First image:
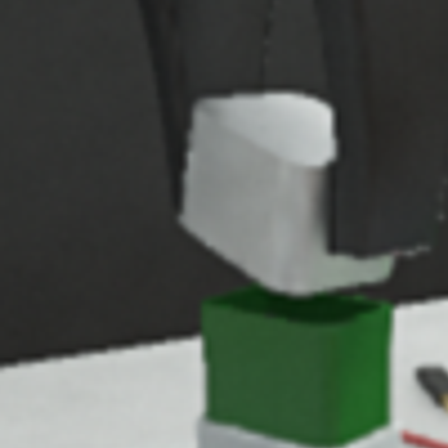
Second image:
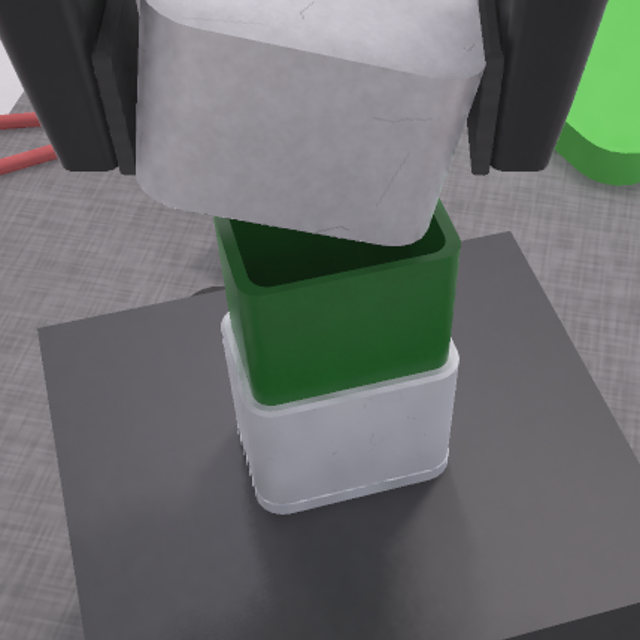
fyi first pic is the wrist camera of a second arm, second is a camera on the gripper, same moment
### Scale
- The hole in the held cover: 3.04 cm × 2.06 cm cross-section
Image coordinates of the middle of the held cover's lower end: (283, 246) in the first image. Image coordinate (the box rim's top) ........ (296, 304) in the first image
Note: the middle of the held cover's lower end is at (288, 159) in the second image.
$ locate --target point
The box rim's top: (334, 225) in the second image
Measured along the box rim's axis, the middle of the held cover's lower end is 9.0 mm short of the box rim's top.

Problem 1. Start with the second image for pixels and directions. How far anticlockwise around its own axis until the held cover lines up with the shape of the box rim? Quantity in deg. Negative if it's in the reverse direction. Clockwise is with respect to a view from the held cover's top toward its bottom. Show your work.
Across its bottom, its midline runs from (142, 132) to (426, 185)
Matched to the box rim, that would run from (143, 159) to (419, 159)
So it's rolled about 16° clockwise
=> 16
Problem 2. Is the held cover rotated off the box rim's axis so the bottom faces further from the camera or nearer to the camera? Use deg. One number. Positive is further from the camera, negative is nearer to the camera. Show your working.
Bottom at (288, 159)
10 mm back along its center line: (301, 86)
If it were straight, that would be at (282, 84)
The difference has a component of 0.8 px nearer to the camera
At about 5.21 px/mm, that's 0.8 / 5.21 = 0.2 mm
Its top leans asin(0.2 / 10) = 1° that way, so its bottom points further from the camera
=> 1
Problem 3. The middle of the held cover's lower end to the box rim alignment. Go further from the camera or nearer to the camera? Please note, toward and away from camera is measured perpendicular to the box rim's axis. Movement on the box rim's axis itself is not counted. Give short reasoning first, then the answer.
The second image: bottom at (288, 159), box rim at (334, 225)
The first image: bottom at (283, 246), box rim at (296, 304)
Let g be the gap along the axis, d the offset away from the second image's camera, and s the offset to the right in the second image
s ≈ -5.5 mm
In the second image it looks 7.8 mm out along the axis: 0.77 g + 0.64 d + 0.02 s = 7.8
In the first image it looks -2.3 mm across the axis (right is positive): 0.77 d + 0.64 s = -2.3
Solving: g = 9.0 mm, d = 1.6 mm
=> nearer
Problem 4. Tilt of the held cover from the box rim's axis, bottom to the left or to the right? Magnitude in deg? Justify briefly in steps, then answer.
Bottom at (288, 159)
10 mm back along its center line: (301, 86)
If it were straight, that would be at (282, 84)
The difference has a component of 19.1 px to the right
At about 8.73 px/mm, that's 19.1 / 8.73 = 2.2 mm
Its top leans asin(2.2 / 10) = 13° that way, so its bottom points to the left
=> 13° left
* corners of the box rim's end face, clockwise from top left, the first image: (194, 302), (265, 281), (400, 305), (333, 330)
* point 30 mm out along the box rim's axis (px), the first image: (297, 130)
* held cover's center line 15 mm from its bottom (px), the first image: (295, 166)
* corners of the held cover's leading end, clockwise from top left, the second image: (154, 69), (422, 122), (430, 255), (128, 202)
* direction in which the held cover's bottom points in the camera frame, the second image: [-0.22, 0.52, 0.83]
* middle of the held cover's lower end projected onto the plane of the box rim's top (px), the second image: (292, 218)
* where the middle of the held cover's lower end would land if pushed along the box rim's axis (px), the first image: (283, 296)
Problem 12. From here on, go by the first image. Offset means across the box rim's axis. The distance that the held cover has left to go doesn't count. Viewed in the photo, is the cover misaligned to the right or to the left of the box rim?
Left
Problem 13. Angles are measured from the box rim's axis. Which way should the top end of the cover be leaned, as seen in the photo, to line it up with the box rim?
Left
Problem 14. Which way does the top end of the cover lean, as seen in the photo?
Right
